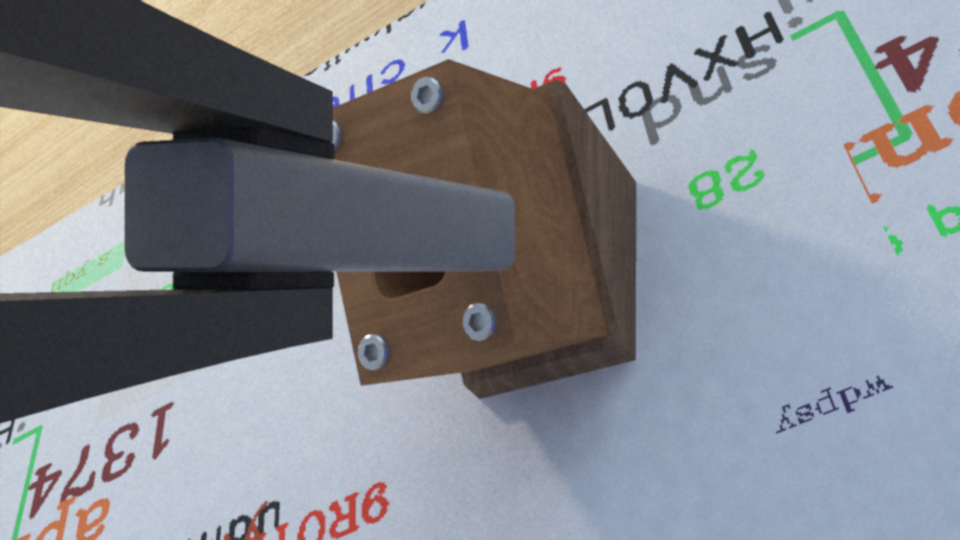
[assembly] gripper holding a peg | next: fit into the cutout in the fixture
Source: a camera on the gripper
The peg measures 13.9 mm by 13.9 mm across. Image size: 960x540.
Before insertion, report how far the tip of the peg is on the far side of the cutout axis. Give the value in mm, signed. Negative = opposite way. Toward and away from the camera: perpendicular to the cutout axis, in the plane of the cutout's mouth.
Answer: -19.7
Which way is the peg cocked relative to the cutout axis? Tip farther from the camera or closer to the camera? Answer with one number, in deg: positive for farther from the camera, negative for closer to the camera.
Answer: 7
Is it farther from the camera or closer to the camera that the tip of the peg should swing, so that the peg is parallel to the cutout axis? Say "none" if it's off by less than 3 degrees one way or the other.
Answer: Closer
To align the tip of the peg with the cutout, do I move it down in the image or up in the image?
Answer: Down
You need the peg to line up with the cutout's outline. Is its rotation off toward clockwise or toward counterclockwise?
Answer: It's off toward clockwise.
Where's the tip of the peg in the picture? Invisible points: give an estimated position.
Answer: (478, 231)
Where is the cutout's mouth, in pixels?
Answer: (403, 251)
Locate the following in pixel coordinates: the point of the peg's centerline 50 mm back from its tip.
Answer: (339, 219)
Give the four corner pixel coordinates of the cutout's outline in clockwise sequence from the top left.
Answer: (361, 223), (429, 199), (447, 281), (378, 302)
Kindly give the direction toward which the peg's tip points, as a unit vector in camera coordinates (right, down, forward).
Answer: [0.37, 0.00, 0.93]
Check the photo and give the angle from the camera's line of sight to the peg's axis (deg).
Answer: 22 degrees
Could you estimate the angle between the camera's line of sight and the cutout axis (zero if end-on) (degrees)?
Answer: 33 degrees
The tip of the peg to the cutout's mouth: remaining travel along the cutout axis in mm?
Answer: 7.0 mm
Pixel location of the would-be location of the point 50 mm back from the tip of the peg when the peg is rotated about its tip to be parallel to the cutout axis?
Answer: (300, 215)
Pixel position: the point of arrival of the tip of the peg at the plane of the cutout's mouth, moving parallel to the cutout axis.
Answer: (496, 233)
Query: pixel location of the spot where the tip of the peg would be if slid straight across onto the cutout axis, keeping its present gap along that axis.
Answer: (382, 250)
